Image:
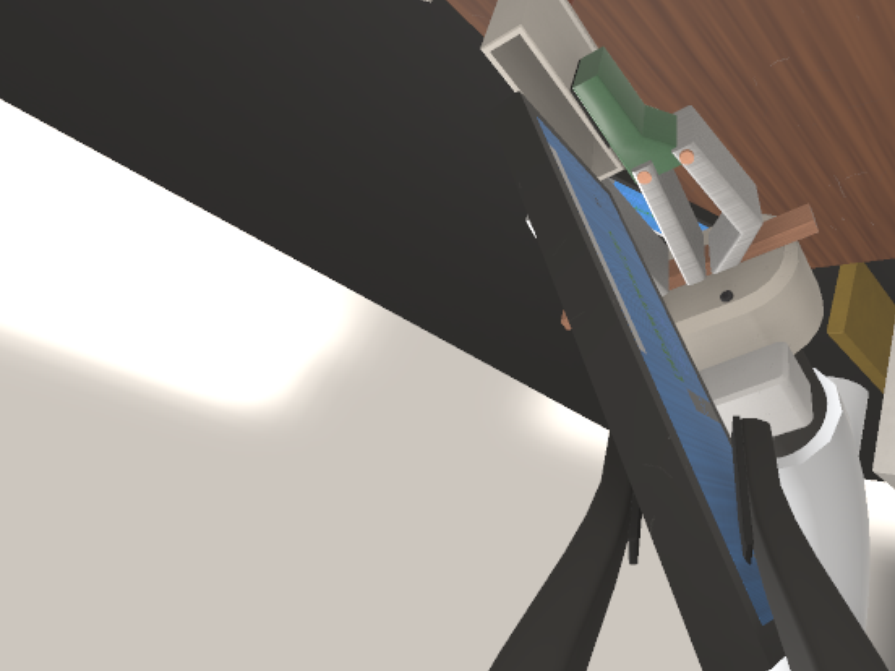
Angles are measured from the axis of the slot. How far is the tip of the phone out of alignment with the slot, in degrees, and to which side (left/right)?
22 degrees, left
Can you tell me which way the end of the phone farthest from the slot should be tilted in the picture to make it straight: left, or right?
Left
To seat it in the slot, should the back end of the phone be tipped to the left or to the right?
left
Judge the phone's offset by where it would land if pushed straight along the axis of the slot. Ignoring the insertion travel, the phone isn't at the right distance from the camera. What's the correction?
Bring it closer to the camera.
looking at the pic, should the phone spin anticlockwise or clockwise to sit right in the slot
anticlockwise
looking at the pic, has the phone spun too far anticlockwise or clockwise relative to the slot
clockwise
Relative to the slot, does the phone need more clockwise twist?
No.
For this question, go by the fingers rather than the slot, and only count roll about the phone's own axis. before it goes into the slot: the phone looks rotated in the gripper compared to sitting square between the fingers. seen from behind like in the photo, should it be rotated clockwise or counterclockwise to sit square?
clockwise
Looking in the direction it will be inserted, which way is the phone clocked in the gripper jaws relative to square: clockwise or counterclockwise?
Counterclockwise
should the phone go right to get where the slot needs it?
no
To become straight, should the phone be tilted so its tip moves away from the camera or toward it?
It should be tilted so its tip moves away from the camera.
